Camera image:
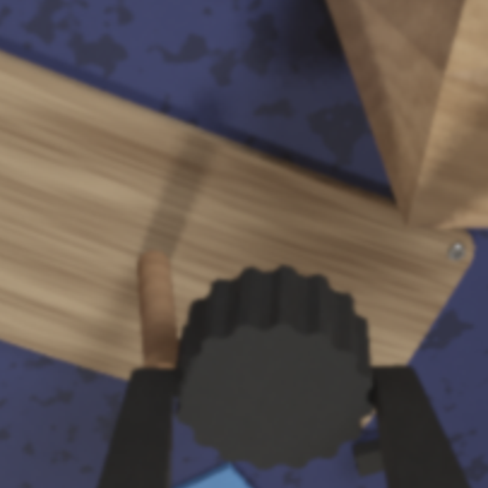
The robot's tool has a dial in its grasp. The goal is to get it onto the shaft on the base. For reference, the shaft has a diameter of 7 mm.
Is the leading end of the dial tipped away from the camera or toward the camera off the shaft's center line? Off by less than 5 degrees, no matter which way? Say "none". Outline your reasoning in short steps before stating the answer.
Leading end at [275, 340]
10 mm back along its center line: [273, 379]
If it were straight, that would be at [284, 377]
The difference has a component of 0.5 px away from the camera
At about 4.67 px/mm, that's 0.5 / 4.67 = 0.1 mm
Its tail end leans asin(0.1 / 10) = 1° that way, so its leading end points toward the camera
So: none
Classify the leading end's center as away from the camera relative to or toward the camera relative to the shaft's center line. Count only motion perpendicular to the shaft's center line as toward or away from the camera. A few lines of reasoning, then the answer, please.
Leading end at [275, 340], shaft at [163, 371]
Gap along the axis ≈ 9.5 mm
Pushed straight on, it lands at [267, 308]
Its miss has a component of 46.5 px toward the camera
Scale that way ≈ 4.38 px/mm
Offset = 46.5 / 4.38 = 10.6 mm
So: toward
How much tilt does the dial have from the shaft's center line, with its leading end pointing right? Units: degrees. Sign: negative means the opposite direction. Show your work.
Leading end at [275, 340]
10 mm back along its center line: [273, 379]
If it were straight, that would be at [284, 377]
The difference has a component of 11.2 px left
At about 6.22 px/mm, that's 11.2 / 6.22 = 1.8 mm
Its tail end leans asin(1.8 / 10) = 10° that way, so its leading end points right
So: 10
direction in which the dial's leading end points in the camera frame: [0.01, -0.35, 0.94]
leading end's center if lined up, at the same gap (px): [166, 405]
